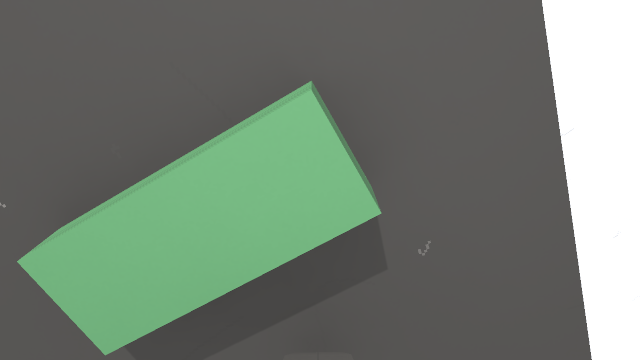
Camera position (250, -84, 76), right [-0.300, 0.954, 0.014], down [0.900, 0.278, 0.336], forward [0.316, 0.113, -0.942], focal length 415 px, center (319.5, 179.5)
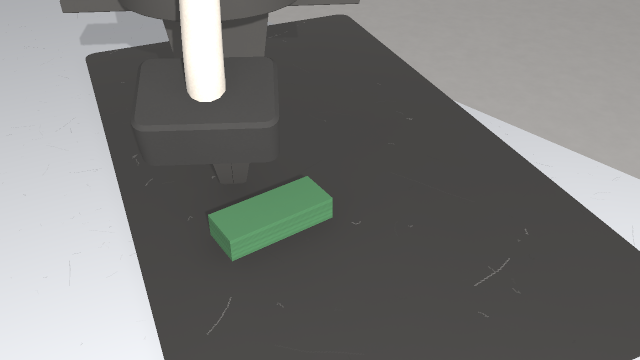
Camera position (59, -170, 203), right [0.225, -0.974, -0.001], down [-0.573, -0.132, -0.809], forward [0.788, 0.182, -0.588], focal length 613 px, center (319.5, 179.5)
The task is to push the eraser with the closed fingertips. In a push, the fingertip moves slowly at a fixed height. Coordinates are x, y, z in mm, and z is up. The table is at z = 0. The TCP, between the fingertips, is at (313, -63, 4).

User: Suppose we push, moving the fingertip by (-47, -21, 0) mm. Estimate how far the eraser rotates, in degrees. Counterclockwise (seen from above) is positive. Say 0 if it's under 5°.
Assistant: 39

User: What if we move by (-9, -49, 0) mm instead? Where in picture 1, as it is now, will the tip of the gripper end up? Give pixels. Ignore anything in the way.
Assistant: (92, 268)
